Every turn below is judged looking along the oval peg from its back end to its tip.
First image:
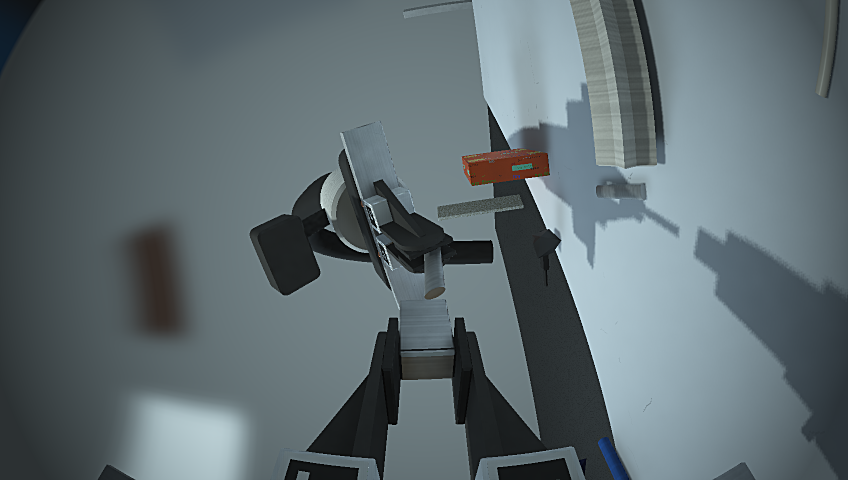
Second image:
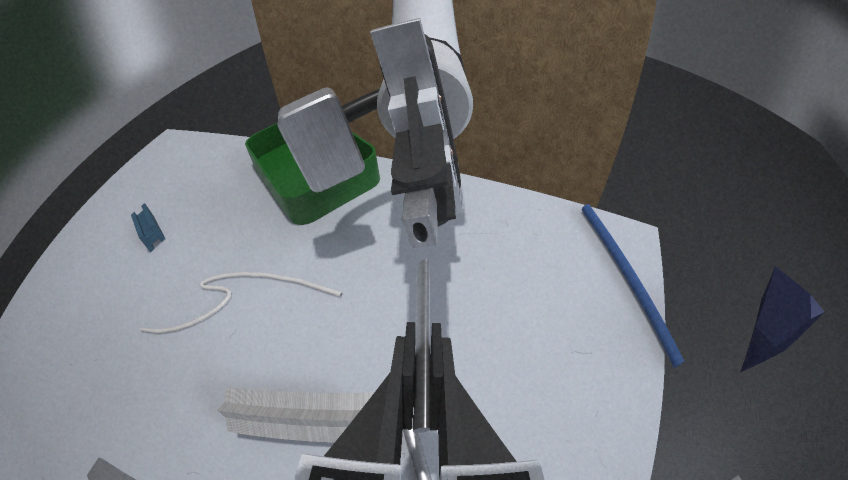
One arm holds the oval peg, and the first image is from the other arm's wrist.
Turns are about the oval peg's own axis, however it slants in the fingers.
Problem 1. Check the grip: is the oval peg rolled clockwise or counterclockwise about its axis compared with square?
clockwise
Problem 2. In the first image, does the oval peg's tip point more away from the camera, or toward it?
toward
